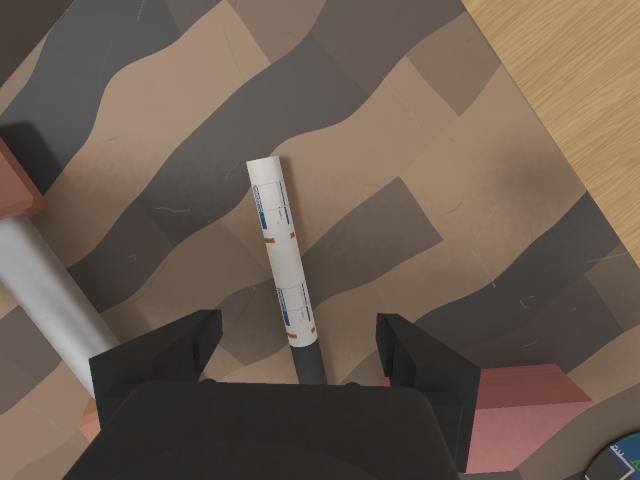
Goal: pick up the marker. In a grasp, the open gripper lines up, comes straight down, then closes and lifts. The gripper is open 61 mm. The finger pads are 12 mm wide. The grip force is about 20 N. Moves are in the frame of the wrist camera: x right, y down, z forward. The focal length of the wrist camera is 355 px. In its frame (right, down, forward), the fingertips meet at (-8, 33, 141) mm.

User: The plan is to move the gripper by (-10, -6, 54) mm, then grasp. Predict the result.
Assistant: It's held firmly, and lifts cleanly.

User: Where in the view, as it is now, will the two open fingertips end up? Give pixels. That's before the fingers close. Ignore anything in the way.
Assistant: (230, 287) and (341, 290)

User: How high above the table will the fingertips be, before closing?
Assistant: 4 mm
